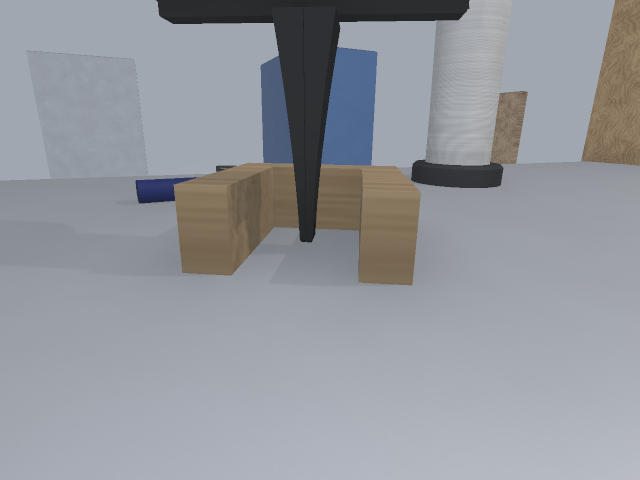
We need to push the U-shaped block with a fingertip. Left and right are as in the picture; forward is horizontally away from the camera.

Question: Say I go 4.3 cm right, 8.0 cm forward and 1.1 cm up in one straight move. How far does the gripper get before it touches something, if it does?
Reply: About 3.1 cm
